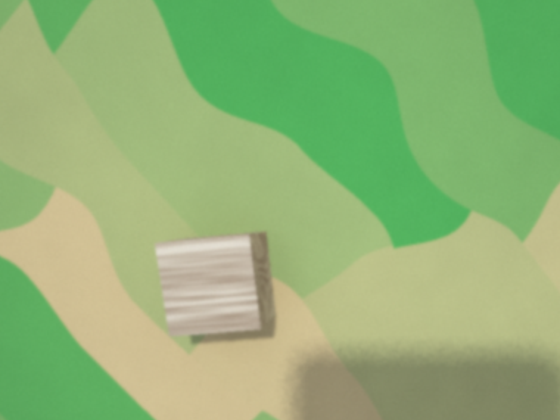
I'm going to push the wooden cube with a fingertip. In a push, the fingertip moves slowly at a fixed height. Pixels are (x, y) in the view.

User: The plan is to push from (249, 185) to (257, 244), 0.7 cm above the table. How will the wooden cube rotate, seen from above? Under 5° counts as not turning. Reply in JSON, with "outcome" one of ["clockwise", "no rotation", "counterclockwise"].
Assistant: {"outcome": "clockwise"}
